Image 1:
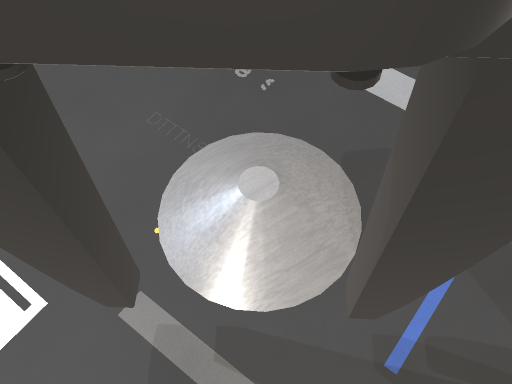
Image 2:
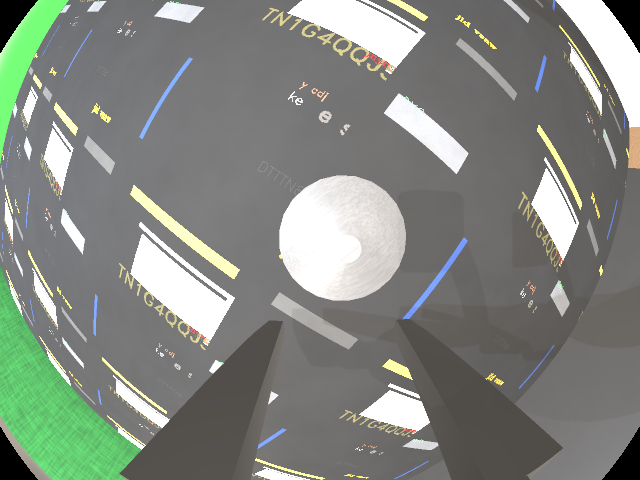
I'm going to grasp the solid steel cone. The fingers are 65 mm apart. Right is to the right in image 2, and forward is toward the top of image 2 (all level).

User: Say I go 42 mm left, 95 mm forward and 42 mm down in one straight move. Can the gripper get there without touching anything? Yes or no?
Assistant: No
